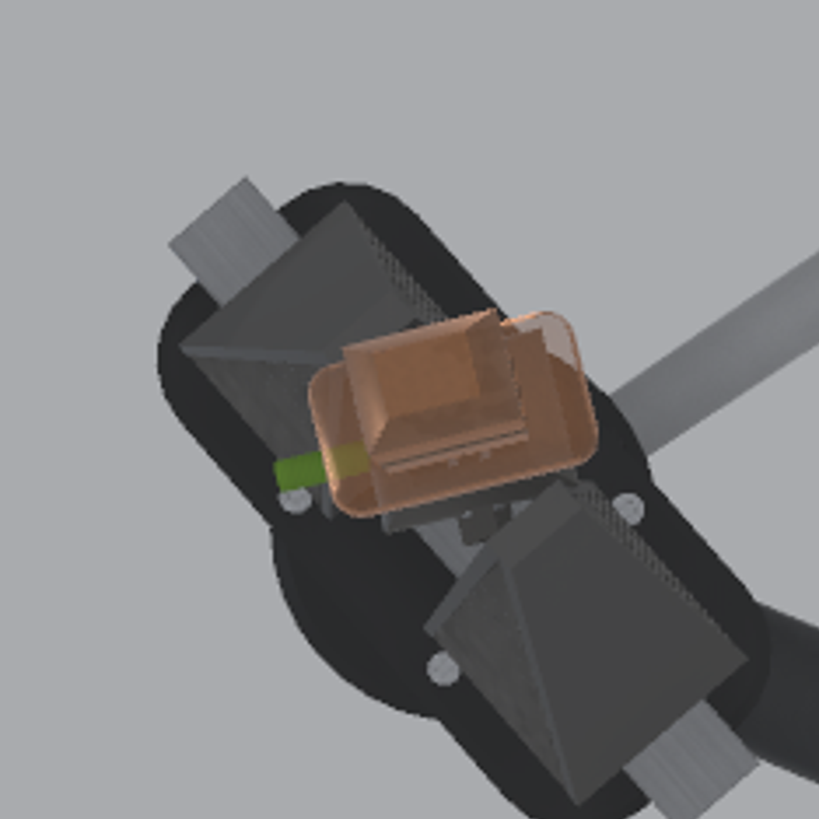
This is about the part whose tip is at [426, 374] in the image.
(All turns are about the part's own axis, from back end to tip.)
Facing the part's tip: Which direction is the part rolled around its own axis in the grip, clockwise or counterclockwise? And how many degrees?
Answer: 27° clockwise
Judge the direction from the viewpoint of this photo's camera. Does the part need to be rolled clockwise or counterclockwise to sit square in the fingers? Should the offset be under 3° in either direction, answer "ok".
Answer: Counterclockwise
